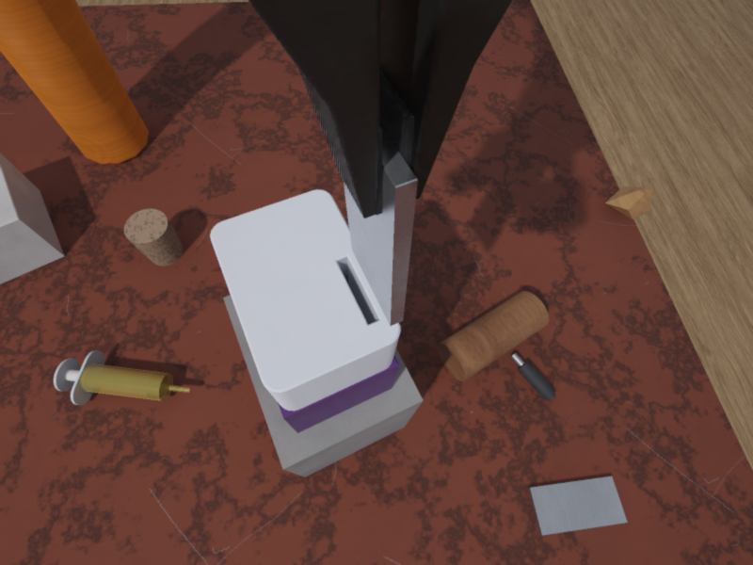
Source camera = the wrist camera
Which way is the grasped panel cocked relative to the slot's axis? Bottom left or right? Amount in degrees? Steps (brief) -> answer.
Bottom at (376, 284)
30 mm back along its center line: (374, 223)
If it were straight, that would be at (381, 225)
The difference has a component of 7.5 px left
At about 4.34 px/mm, that's 7.5 / 4.34 = 1.7 mm
Its back end leans asin(1.7 / 30) = 3° that way, so its bottom points right
So: 3° right
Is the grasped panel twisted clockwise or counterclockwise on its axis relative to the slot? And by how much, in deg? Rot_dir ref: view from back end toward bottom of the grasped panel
1° clockwise
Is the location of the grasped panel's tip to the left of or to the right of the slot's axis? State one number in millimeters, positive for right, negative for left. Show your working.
Bottom at (376, 284), slot at (357, 288)
Gap along the axis ≈ 26.7 mm
Pushed straight in, it lands at (373, 317)
Its miss has a component of 17.1 px right
Scale that way ≈ 2.81 px/mm
Offset = 17.1 / 2.81 = 6.1 mm
So: 6.1
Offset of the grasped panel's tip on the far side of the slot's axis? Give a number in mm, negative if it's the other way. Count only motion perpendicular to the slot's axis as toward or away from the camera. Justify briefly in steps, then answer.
Bottom at (376, 284), slot at (357, 288)
Gap along the axis ≈ 26.7 mm
Pushed straight in, it lands at (373, 317)
Its miss has a component of 28.6 px to the near side
Scale that way ≈ 2.57 px/mm
Offset = 28.6 / 2.57 = 11.1 mm
So: -11.1
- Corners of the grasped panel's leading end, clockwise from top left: (351, 250), (363, 245), (402, 321), (390, 326)
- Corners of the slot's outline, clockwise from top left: (336, 259), (347, 255), (379, 319), (368, 324)
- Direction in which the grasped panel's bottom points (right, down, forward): [0.02, 0.46, 0.89]
